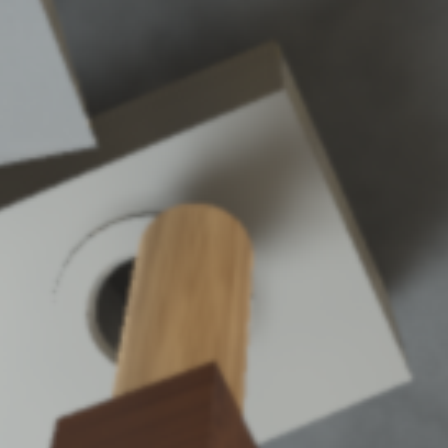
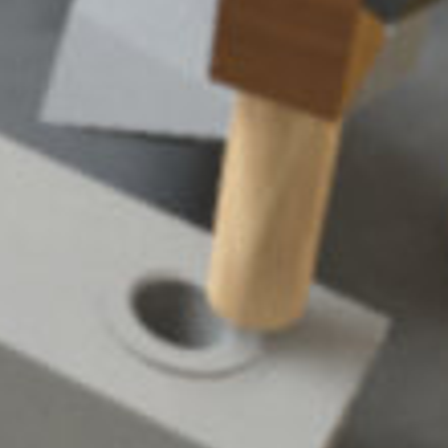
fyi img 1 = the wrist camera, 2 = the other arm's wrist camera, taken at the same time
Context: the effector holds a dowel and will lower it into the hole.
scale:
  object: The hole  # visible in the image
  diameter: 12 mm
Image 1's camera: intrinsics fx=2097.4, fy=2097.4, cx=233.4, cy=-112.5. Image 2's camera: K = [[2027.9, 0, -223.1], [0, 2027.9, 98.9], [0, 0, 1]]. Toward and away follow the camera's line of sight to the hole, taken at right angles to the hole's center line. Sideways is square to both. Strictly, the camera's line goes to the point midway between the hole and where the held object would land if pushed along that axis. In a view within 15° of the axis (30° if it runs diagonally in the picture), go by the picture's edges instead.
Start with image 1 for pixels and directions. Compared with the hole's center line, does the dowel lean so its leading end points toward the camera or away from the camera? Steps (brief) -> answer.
If it were straight, the dowel would be seen about 18° from end-on
It's seen about 27° from end-on
Its rear end leans 27 - 18 = 9° away from the camera, so its leading end points toward the camera
So: Toward
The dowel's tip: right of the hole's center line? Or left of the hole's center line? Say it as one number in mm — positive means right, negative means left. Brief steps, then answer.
Leading end at (196, 250), hole at (152, 312)
Gap along the axis ≈ 1.9 mm
Pushed straight in, it lands at (196, 244)
Its miss has a component of 41.7 px right
Scale that way ≈ 9.69 px/mm
Offset = 41.7 / 9.69 = 4.3 mm
So: +4.3
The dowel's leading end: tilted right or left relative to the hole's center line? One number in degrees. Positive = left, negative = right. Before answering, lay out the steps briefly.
Leading end at (196, 250)
30 mm back along its center line: (177, 405)
If it were straight, that would be at (196, 355)
The difference has a component of 17.9 px left
At about 11.34 px/mm, that's 17.9 / 11.34 = 1.6 mm
Its rear end leans asin(1.6 / 30) = 3° that way, so its leading end points right
So: -3
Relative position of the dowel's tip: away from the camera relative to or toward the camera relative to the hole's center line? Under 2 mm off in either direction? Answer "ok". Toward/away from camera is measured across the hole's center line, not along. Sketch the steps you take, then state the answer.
Image 1: leading end at (196, 250), hole at (152, 312)
Image 2: leading end at (255, 301), hole at (183, 309)
Let g be the gap along the axis, d the offset away from image 1's camera, and s the offset to the right in image 1
s ≈ 4.3 mm
In image 1 it looks -6.4 mm out along the axis: 0.33 g + 0.94 d - 0.03 s = -6.4
In image 2 it looks 3.9 mm out along the axis: 0.74 g - 0.56 d - 0.38 s = 3.9
Solving: g = 1.9 mm, d = -7.3 mm
So: Toward
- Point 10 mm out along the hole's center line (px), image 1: (150, 346)
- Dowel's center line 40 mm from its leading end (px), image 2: (297, 53)
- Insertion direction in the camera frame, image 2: [-0.12, 0.76, 0.64]
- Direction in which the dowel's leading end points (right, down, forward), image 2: [0.05, 0.74, 0.67]
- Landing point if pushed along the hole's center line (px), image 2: (251, 312)
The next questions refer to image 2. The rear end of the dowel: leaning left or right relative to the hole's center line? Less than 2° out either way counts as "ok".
Left
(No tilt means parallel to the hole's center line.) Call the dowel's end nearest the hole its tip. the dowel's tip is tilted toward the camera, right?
no
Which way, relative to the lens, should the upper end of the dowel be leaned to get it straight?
Away from the lens
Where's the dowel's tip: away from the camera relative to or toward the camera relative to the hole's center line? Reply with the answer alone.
Away
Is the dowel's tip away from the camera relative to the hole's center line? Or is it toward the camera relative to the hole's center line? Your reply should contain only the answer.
Away
